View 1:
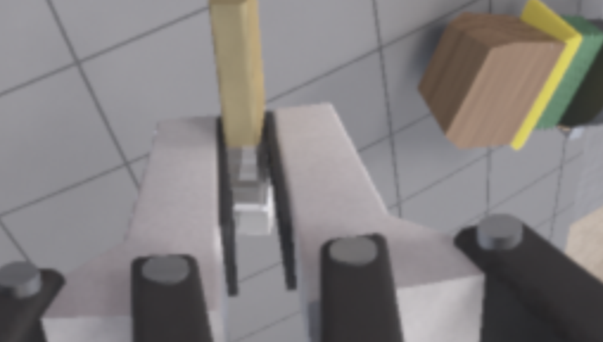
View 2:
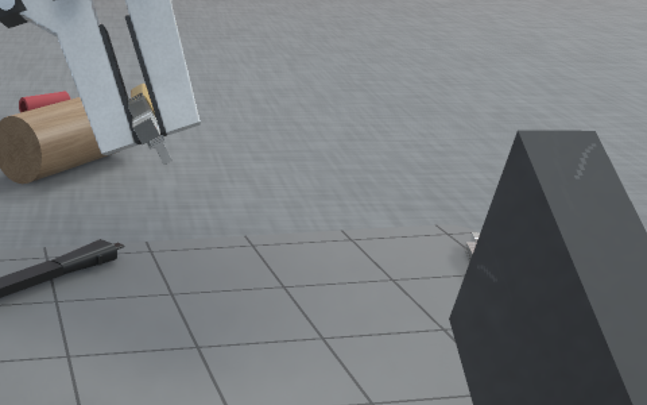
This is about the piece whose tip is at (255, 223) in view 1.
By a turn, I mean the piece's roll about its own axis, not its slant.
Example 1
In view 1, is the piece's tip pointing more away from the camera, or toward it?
Away
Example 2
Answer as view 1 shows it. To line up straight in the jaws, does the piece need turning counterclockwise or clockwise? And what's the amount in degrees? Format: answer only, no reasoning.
Counterclockwise, 10.0°
